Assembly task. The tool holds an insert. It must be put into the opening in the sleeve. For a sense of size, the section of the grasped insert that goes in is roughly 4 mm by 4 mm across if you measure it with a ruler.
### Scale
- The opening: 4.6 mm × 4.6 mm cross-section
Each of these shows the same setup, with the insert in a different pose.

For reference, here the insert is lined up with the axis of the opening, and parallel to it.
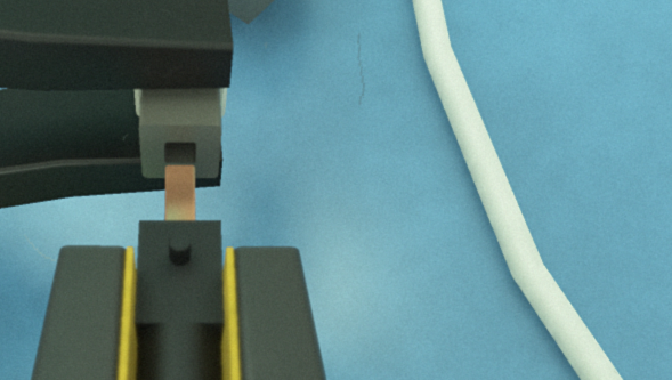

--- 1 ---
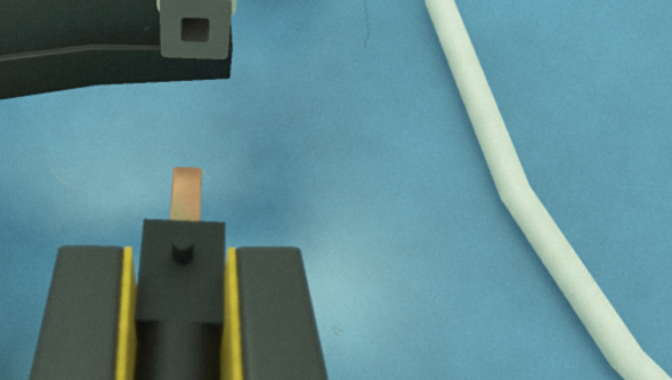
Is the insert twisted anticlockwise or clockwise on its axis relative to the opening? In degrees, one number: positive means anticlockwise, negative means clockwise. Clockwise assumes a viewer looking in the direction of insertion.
0
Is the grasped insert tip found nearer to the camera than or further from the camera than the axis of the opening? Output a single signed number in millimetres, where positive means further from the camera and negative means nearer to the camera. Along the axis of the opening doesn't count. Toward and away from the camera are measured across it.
+2.5
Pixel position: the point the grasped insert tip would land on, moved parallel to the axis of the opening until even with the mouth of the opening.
(194, 42)

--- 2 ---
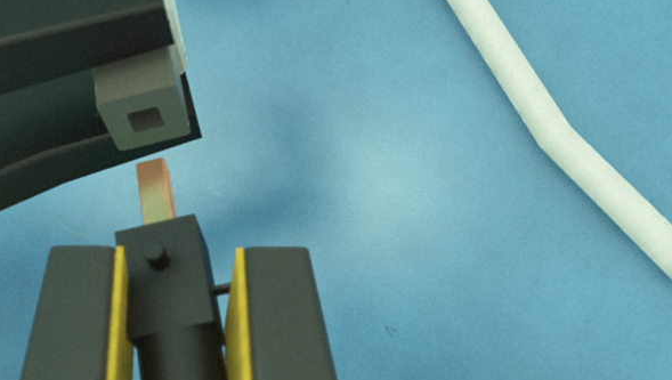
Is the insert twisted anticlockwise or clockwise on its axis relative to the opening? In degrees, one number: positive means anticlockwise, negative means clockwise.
0
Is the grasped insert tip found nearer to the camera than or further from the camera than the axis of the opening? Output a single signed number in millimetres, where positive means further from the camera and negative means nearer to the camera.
-0.3
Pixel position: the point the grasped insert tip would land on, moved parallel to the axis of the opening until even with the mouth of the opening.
(145, 118)

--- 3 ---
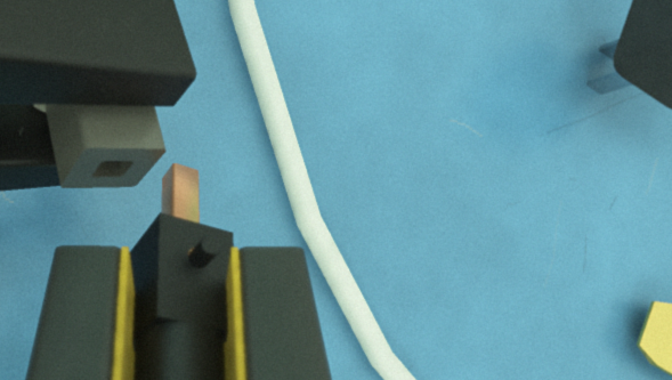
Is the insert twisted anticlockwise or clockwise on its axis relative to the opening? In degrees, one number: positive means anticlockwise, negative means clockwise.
0
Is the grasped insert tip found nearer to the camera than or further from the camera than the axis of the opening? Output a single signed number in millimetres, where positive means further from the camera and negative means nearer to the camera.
+4.5
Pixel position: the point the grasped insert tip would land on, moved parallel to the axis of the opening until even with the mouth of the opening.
(178, 167)
